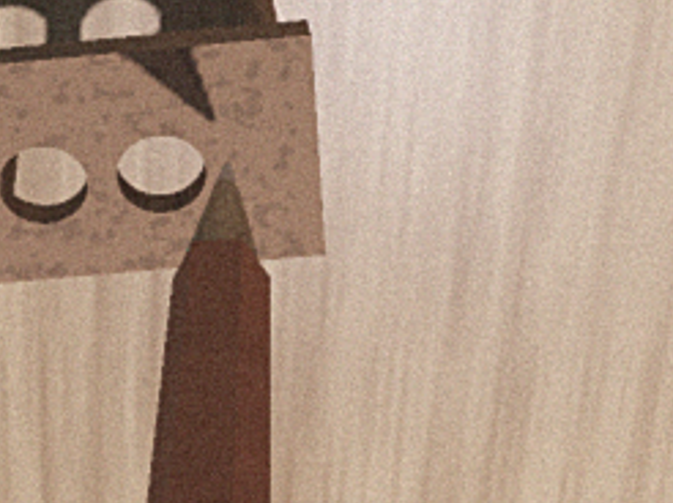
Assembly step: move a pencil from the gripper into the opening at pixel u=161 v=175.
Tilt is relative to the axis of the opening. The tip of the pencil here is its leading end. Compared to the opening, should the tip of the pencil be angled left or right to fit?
Left.

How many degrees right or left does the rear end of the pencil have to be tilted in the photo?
5.5° right.

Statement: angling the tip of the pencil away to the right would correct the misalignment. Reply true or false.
false

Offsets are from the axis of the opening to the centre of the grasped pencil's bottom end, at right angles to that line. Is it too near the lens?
Yes

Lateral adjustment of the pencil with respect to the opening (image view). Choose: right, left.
Left

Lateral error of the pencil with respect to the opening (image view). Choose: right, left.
Right

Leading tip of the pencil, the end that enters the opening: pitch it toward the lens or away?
Toward the lens
